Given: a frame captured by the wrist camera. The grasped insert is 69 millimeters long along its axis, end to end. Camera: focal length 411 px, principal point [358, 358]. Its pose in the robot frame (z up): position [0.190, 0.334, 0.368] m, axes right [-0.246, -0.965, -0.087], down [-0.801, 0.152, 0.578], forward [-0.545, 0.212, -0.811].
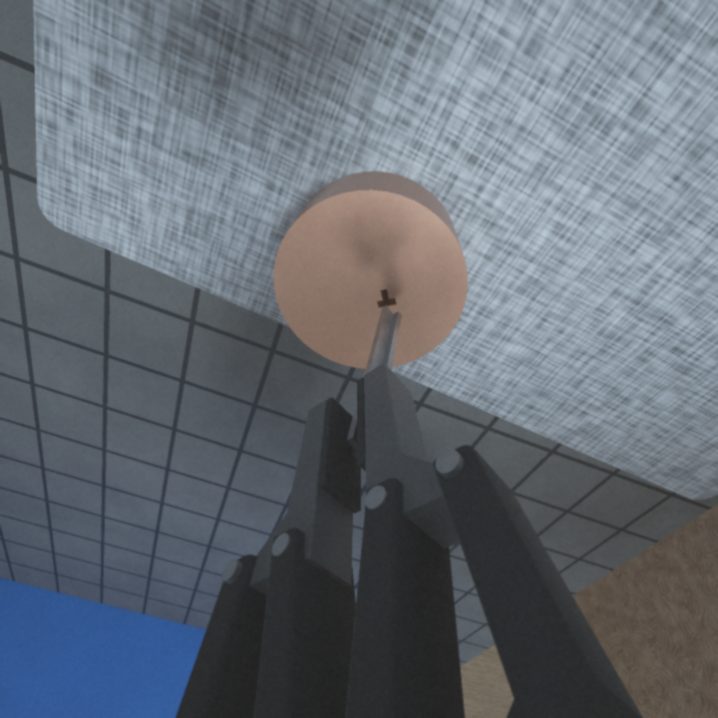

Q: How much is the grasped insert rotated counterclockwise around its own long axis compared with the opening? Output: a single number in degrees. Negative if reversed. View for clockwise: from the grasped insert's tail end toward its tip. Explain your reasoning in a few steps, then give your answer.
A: Across its tip, its midline runs from [384, 306] to [394, 319]
Matched to the opening, that would run from [387, 305] to [391, 320]
So it's rolled about 24° counterclockwise
Answer: 24

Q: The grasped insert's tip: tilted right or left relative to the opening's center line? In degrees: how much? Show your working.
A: Tip at [389, 313]
30 mm back along its center line: [378, 358]
If it were straight, that would be at [387, 357]
The difference has a component of 8.2 px left
At about 3.0 px/mm, that's 8.2 / 3.0 = 2.7 mm
Its tail end leans asin(2.7 / 30) = 5° that way, so its tip points right
Answer: 5 deg right

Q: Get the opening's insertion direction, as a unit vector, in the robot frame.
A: [0.00, 0.00, -1.00]

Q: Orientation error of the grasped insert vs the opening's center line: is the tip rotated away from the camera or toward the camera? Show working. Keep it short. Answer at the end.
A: If it were straight, the grasped insert would be seen about 29° from end-on
It's seen about 31° from end-on
Its tail end leans 31 - 29 = 2° away from the camera, so its tip points toward the camera
Answer: Toward

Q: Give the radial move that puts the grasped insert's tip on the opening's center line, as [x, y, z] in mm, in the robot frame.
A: [2.2, 1.4, 0.0]

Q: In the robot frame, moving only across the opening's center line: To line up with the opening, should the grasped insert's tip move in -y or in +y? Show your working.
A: Move right ≈ -1.9 mm, along [-0.26, -0.96, 0.00]
Move away from the camera ≈ -1.7 mm, along [-0.96, 0.26, 0.00]
y: -1.9 × -0.96 + -1.7 × 0.26 = 1.4 mm
Answer: +y

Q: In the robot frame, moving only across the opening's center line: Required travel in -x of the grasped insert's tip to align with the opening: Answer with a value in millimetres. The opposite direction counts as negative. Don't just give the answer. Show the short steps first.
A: Move right ≈ -1.9 mm, along [-0.26, -0.96, 0.00]
Move away from the camera ≈ -1.7 mm, along [-0.96, 0.26, 0.00]
x: -1.9 × -0.26 + -1.7 × -0.96 = 2.1 mm
Answer: -2.1

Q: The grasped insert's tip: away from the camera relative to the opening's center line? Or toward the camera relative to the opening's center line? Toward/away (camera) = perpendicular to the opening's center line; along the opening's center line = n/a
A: Away

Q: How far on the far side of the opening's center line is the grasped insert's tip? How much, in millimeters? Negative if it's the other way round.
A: 1.7

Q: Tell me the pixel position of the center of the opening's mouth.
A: [385, 298]

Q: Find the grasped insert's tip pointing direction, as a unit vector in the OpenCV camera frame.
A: [0.18, -0.59, 0.78]

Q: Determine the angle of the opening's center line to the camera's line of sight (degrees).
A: 27

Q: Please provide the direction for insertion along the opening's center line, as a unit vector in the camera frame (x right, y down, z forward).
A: [0.09, -0.58, 0.81]

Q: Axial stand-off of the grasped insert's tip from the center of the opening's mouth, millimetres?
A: 9.4 mm

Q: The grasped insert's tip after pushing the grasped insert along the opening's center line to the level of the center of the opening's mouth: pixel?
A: [390, 302]
